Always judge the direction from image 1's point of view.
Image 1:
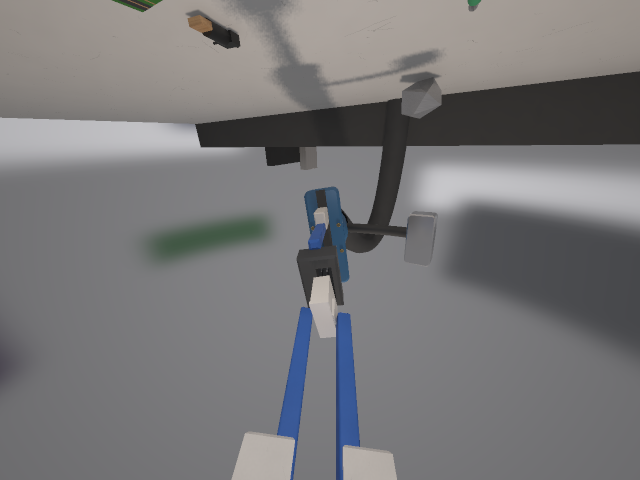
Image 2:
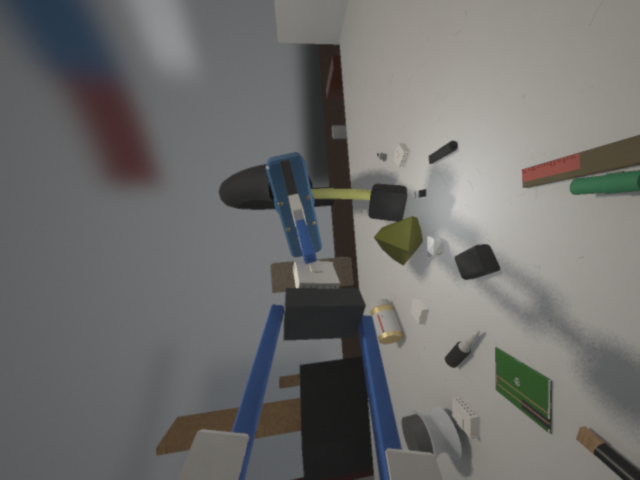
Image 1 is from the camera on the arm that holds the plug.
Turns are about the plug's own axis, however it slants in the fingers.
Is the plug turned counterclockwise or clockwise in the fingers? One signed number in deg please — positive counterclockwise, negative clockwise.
20
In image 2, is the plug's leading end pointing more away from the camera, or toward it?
Toward
